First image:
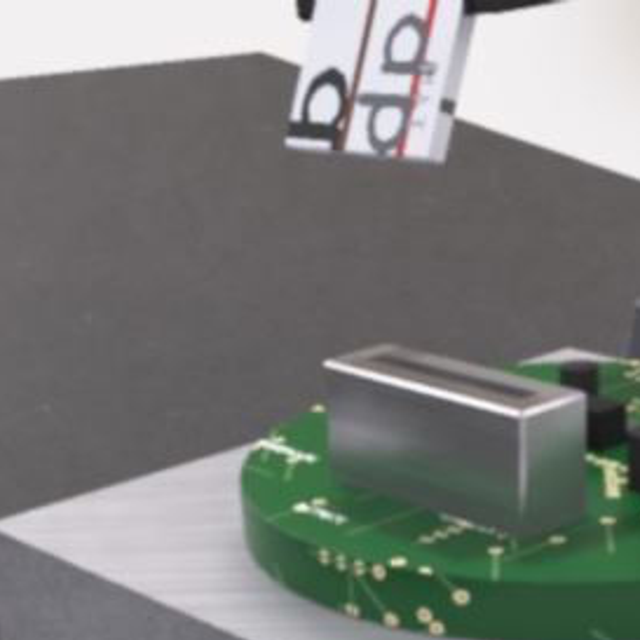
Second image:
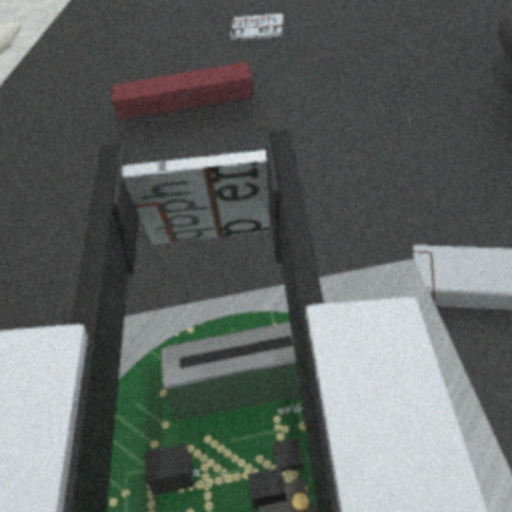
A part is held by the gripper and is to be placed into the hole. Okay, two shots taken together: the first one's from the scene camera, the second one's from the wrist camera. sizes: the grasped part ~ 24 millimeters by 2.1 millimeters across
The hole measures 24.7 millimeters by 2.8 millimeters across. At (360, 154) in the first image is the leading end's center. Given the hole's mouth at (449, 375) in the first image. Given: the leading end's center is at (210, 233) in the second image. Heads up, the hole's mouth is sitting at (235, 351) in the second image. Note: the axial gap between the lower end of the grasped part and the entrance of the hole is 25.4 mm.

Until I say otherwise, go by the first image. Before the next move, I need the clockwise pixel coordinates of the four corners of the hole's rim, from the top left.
(366, 359), (384, 354), (539, 393), (521, 399)
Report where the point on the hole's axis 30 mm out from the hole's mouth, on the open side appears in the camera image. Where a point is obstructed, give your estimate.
(440, 92)
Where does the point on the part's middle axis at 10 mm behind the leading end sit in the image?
(383, 53)
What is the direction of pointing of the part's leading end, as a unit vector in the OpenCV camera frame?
[-0.22, 0.96, 0.17]
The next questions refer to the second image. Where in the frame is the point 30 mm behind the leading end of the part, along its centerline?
(195, 168)
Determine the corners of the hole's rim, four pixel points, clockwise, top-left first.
(178, 357), (290, 335), (293, 346), (179, 369)
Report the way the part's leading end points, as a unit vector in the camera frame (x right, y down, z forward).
[0.06, 0.51, 0.86]
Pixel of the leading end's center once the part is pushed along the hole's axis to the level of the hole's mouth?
(228, 309)
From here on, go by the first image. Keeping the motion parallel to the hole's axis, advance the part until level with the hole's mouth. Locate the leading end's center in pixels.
(372, 399)
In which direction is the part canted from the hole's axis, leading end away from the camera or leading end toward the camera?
Toward
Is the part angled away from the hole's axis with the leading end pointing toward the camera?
Yes
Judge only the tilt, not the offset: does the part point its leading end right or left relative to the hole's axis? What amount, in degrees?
Left, 15°
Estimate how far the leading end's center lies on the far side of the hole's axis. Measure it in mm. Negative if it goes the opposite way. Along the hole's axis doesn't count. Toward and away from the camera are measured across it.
-7.6
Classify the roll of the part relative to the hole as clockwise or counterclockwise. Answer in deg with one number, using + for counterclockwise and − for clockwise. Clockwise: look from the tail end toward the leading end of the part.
-5
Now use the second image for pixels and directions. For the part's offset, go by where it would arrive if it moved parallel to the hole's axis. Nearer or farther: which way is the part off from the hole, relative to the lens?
Farther
